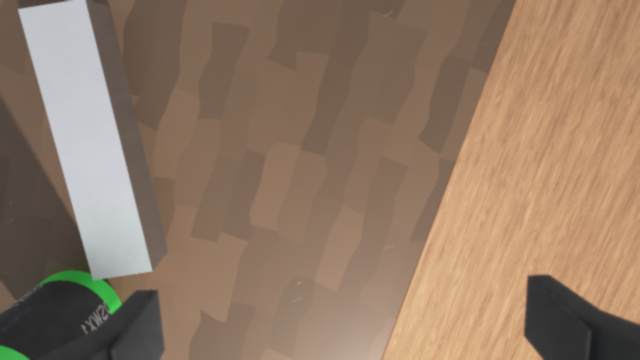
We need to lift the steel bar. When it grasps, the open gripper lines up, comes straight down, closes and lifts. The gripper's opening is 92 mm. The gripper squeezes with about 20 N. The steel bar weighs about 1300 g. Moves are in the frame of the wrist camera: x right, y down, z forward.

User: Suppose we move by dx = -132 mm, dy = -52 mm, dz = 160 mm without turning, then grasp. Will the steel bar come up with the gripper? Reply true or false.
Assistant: true

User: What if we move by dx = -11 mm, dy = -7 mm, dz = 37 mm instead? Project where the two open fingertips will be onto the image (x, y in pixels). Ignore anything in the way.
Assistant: [166, 264] and [443, 254]

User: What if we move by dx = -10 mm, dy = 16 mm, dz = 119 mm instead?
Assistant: [220, 282] and [402, 275]
